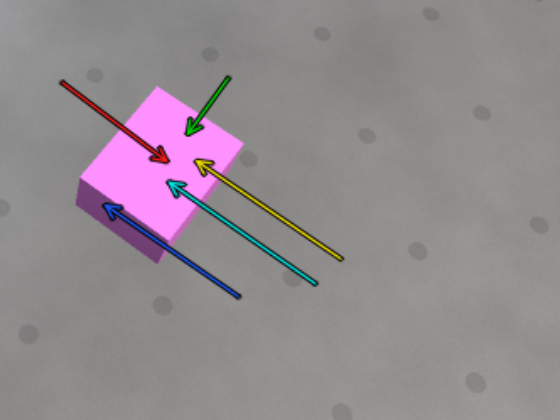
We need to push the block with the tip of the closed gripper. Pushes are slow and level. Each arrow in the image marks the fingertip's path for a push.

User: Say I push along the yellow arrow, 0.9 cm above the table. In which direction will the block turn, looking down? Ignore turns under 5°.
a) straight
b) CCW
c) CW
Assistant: b
